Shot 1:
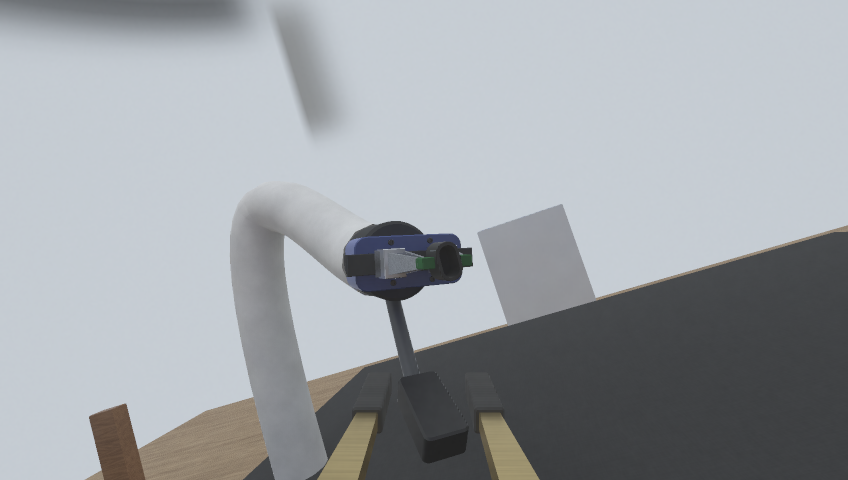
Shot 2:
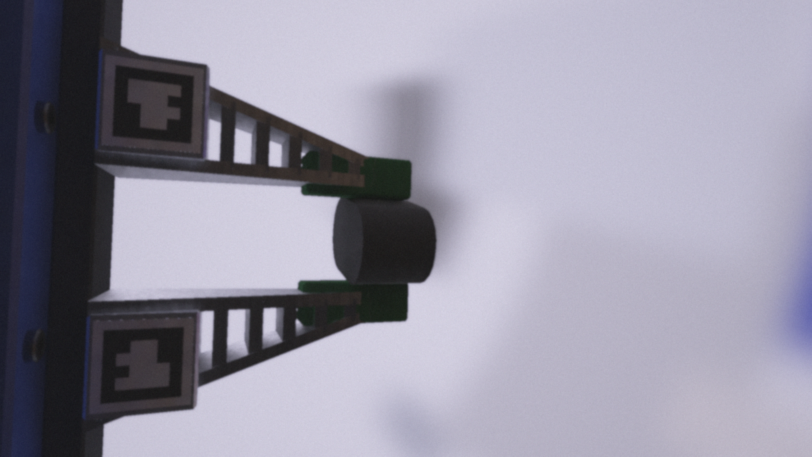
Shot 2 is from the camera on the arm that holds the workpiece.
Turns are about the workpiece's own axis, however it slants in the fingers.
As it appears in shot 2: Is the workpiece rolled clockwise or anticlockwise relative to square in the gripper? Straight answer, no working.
clockwise

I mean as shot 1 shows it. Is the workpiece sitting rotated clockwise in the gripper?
no
